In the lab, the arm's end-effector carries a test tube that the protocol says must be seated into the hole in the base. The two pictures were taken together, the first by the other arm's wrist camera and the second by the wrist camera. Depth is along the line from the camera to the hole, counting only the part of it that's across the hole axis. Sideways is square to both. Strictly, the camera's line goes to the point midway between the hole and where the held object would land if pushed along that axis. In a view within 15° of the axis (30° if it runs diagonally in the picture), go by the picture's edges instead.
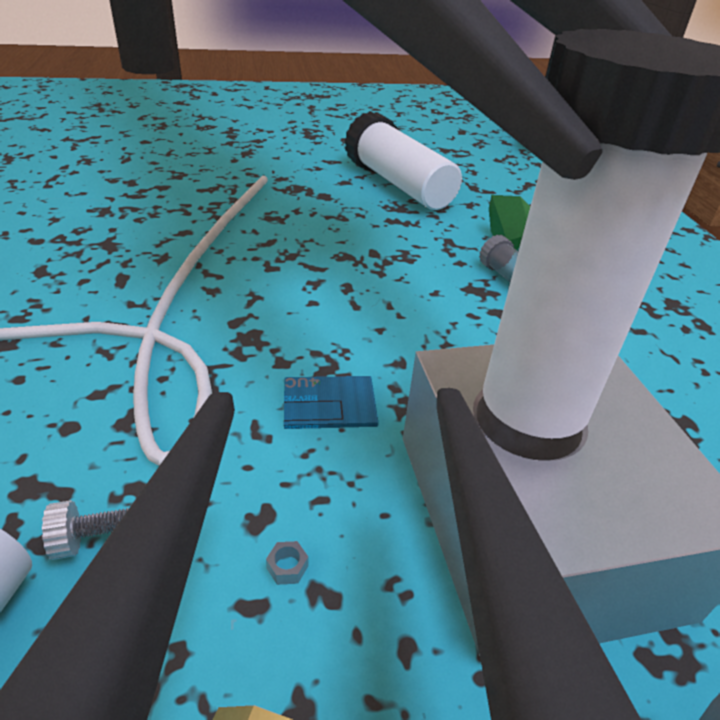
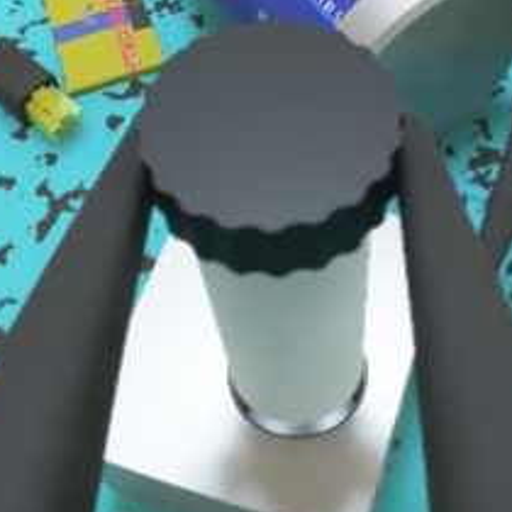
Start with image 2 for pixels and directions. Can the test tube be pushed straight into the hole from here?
Yes. It's lined up and straight, so push it straight in.
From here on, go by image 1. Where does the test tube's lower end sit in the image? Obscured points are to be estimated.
(535, 401)
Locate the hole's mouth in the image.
(529, 417)
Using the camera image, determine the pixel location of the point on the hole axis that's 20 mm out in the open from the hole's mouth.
(550, 358)
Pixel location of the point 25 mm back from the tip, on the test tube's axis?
(562, 322)
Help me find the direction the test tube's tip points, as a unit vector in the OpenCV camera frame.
[-0.06, 0.77, 0.63]
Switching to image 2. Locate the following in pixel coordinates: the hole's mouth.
(297, 372)
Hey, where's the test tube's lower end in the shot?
(296, 362)
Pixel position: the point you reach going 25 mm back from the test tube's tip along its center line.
(290, 309)
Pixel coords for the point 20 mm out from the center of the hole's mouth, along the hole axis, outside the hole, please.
(293, 333)
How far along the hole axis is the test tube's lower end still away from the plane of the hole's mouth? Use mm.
6 mm
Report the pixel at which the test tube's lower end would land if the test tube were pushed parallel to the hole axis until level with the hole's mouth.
(297, 372)
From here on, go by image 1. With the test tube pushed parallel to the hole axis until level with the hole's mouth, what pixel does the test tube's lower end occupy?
(529, 417)
